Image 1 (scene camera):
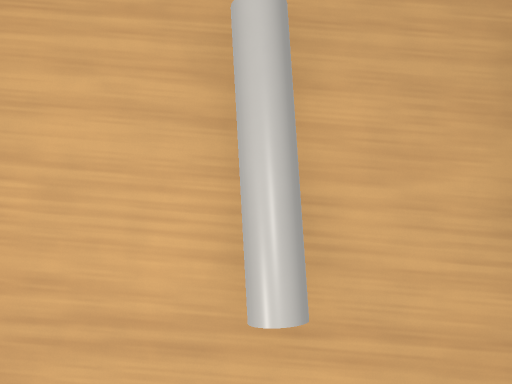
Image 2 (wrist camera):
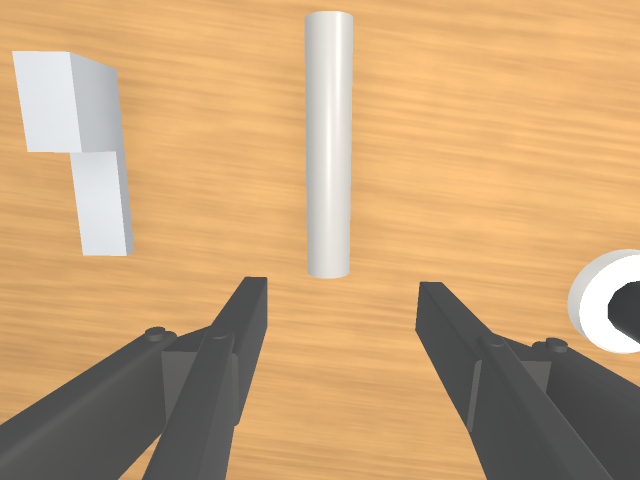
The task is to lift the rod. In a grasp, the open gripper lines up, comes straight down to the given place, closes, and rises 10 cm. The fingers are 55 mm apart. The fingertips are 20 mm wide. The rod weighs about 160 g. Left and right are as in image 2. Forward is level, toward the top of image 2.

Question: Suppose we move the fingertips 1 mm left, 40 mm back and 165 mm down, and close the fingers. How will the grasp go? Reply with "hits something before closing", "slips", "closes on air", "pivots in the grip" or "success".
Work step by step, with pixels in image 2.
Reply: Open fingertips: (294, 268) and (363, 270)
Their height above the table: 28 mm
Way in: clear.
The fingers overlap it by 7 mm from their tips.
They meet a corner or a slope.
That's too steep for friction to hold.
Answer: slips

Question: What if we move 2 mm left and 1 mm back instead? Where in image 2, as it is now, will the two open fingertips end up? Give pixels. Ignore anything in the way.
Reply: (263, 306) and (412, 310)

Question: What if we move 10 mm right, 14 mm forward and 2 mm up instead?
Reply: (293, 268) and (448, 272)

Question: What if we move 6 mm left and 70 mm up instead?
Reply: (192, 446) and (473, 453)

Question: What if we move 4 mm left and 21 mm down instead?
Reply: (263, 282) and (395, 286)
